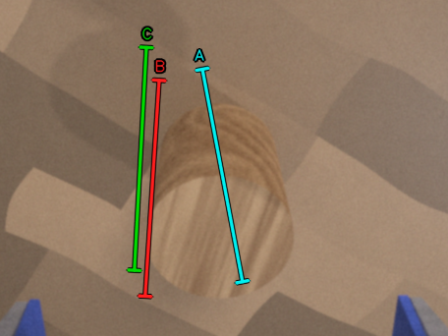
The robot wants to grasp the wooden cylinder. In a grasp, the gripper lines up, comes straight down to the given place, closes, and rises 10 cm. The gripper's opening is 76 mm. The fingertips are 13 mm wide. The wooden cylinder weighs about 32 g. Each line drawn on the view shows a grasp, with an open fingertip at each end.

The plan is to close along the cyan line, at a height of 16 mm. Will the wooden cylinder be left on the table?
No.
